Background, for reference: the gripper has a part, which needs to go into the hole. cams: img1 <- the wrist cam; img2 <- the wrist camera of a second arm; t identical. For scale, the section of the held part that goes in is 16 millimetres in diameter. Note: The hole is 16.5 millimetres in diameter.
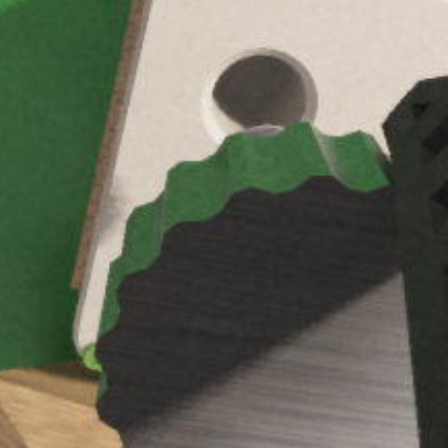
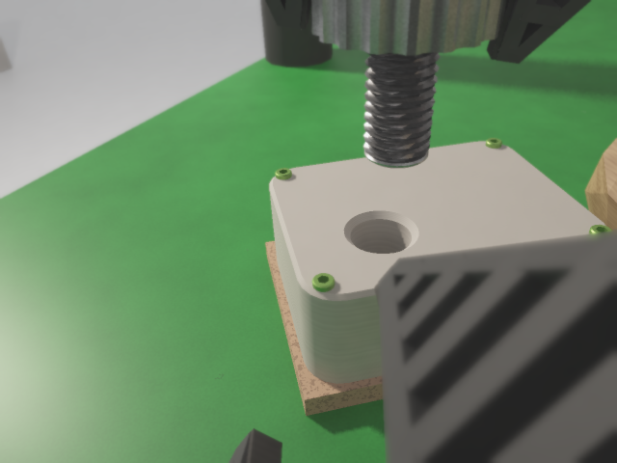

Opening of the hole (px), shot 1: [260, 104]
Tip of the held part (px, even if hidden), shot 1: [265, 174]
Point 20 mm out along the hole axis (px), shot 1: [273, 150]
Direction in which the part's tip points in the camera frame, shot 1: [-0.10, -0.28, 0.95]
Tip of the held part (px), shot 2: [396, 154]
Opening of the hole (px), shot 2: [381, 230]
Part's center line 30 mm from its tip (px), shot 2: [404, 23]
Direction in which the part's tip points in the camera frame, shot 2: [0.04, 0.81, 0.58]
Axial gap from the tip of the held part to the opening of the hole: 23 mm
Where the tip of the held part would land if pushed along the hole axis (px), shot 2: [391, 231]
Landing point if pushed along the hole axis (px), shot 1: [251, 117]
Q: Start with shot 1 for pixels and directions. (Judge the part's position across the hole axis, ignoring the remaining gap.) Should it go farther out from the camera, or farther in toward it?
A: Farther in toward the camera, 2 mm.
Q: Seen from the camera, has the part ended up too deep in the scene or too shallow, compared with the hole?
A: Too deep
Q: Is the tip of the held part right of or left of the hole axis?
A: Left
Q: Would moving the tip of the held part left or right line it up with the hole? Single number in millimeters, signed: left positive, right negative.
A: -2
